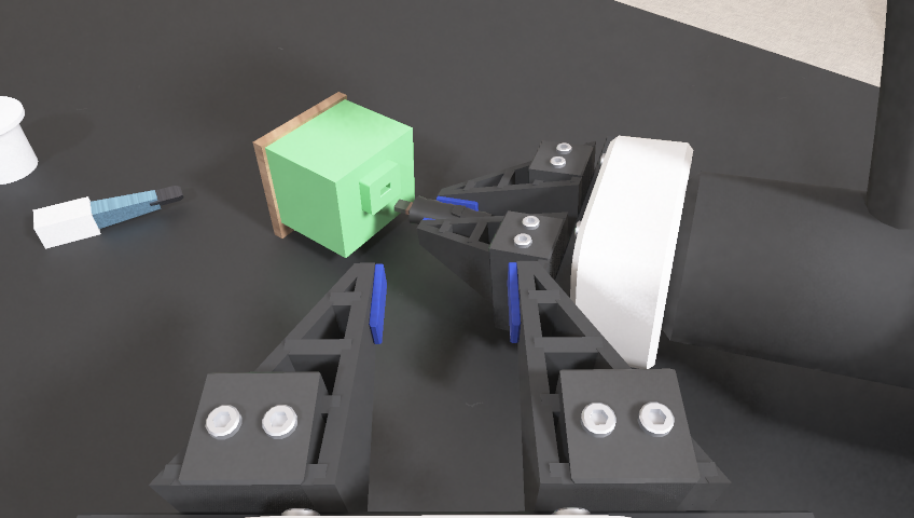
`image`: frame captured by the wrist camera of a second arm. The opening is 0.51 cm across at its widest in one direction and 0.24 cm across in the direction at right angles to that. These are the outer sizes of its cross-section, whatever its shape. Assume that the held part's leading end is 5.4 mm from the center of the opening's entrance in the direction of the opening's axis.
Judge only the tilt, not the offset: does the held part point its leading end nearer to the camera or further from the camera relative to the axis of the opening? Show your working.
If it were straight, the held part would be seen about 59° from end-on
It's seen about 69° from end-on
Its rear end leans 69 - 59 = 10° further from the camera, so its leading end points nearer to the camera
Answer: Nearer

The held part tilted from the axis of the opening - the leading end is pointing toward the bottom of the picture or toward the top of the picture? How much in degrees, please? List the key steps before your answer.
Leading end at (396, 204)
10 mm back along its center line: (424, 211)
If it were straight, that would be at (420, 216)
The difference has a component of 5.9 px toward the top of the picture
At about 3.05 px/mm, that's 5.9 / 3.05 = 1.9 mm
Its rear end leans asin(1.9 / 10) = 11° that way, so its leading end points toward the bottom of the picture
Answer: 11° down
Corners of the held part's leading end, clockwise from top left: (399, 198), (399, 203), (393, 210), (393, 206)
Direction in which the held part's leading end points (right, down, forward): [-0.94, -0.25, 0.25]
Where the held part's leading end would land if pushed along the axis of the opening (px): (384, 198)
